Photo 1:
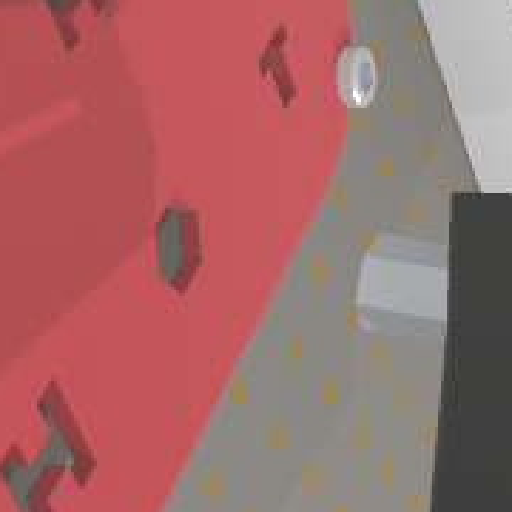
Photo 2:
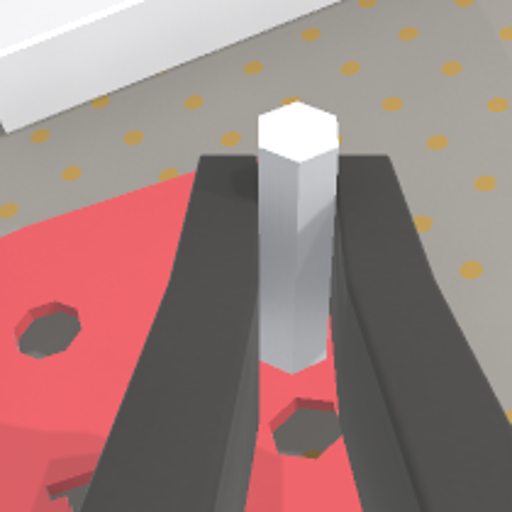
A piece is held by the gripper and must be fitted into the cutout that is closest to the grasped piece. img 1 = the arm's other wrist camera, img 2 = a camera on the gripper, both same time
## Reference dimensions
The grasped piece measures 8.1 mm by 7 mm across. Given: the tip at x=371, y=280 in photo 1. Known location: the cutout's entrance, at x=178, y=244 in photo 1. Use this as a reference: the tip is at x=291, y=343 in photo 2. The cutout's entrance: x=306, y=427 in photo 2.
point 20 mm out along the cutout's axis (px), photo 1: x=387, y=245
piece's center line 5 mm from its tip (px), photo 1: x=427, y=291
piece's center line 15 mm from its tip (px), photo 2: x=294, y=242
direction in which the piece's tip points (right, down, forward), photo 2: [0.00, 0.71, 0.70]
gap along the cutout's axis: 19.4 mm
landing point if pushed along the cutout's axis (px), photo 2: x=322, y=448
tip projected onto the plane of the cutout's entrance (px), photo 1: x=167, y=278

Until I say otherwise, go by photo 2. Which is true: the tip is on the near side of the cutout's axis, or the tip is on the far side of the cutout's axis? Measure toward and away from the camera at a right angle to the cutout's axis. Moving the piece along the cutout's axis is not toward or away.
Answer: near side

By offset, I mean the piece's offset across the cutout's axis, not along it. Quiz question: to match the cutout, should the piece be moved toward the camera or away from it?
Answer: Away from it

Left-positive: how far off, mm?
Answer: -1.1 mm

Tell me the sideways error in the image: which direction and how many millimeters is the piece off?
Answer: Right, 1.1 mm

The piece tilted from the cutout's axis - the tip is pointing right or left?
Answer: left

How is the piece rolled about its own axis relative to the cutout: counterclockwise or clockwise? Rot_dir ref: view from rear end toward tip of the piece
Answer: clockwise

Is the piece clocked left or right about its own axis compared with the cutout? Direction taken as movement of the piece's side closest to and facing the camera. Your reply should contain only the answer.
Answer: left
